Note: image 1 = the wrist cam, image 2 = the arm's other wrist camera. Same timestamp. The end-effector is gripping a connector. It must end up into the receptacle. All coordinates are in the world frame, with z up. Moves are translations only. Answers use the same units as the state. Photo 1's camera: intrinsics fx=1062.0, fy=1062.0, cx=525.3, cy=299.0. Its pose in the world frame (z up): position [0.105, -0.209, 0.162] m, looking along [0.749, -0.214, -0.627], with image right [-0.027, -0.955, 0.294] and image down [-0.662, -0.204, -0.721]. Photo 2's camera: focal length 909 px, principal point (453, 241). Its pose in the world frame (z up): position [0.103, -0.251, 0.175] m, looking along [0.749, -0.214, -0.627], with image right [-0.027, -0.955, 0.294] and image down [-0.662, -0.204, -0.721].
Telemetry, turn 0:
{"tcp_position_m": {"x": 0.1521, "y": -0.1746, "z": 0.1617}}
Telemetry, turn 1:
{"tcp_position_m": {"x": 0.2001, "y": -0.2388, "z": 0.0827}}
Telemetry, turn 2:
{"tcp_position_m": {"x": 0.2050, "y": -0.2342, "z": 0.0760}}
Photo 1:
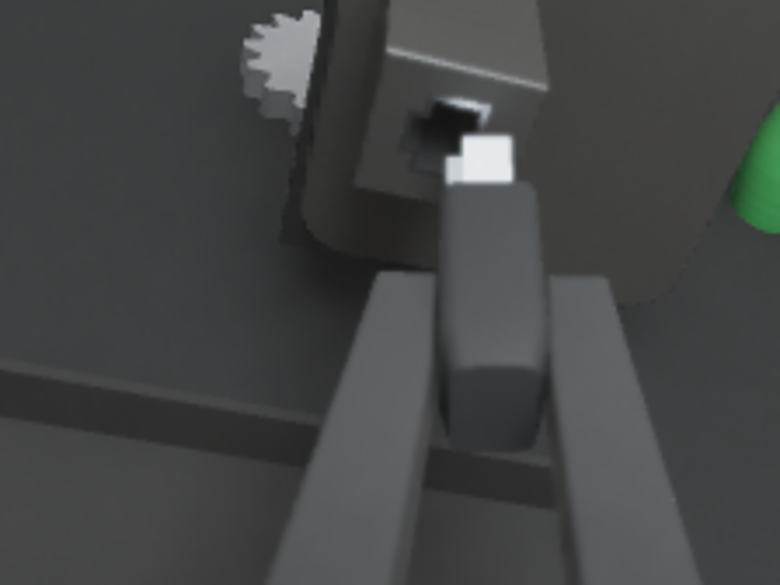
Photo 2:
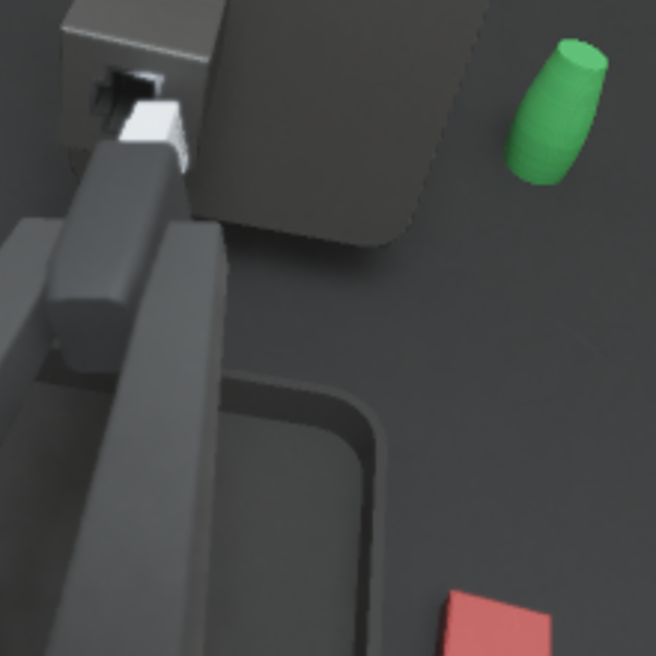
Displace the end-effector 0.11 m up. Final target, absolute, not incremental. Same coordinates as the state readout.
{"x": 0.2050, "y": -0.2342, "z": 0.1860}
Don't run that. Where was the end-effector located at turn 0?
{"x": 0.1521, "y": -0.1746, "z": 0.1617}
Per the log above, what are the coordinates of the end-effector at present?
{"x": 0.2050, "y": -0.2342, "z": 0.0760}
